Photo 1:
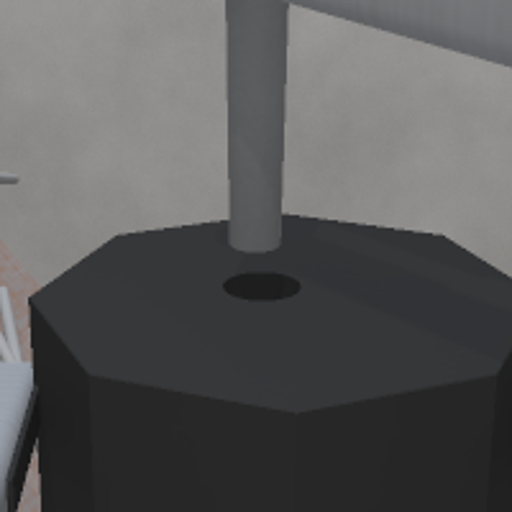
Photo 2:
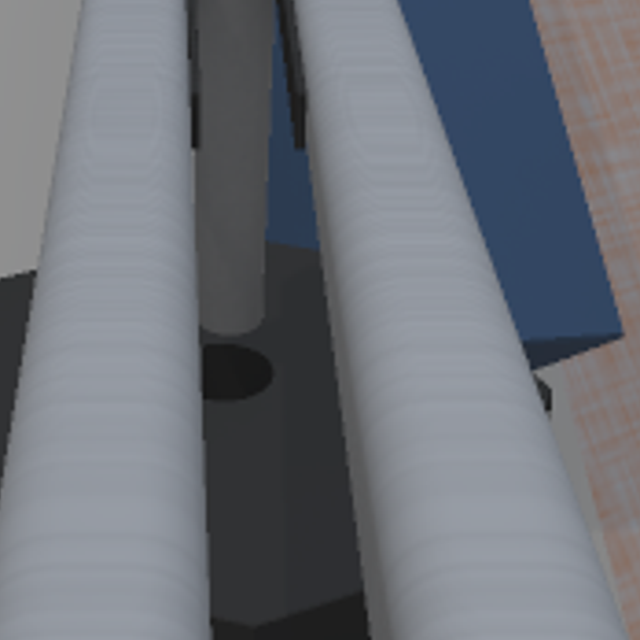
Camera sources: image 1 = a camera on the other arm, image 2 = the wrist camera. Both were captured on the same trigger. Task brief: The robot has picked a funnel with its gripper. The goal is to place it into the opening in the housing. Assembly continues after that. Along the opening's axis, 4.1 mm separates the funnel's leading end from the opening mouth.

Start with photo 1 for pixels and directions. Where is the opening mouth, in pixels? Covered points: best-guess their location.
(261, 286)

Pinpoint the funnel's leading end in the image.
(255, 243)

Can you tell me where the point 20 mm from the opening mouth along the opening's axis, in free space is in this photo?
(264, 92)

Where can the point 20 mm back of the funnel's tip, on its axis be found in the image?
(256, 46)

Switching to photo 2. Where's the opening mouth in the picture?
(223, 371)

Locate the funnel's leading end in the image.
(229, 316)

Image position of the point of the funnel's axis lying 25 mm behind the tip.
(233, 27)

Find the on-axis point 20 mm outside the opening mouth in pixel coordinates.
(226, 146)

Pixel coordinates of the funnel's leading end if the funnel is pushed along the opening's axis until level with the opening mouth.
(228, 360)

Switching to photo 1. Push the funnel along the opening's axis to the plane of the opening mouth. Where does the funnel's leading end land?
(254, 280)

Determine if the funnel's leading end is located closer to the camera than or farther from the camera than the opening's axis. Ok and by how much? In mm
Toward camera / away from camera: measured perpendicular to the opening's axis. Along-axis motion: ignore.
farther, 1.5 mm
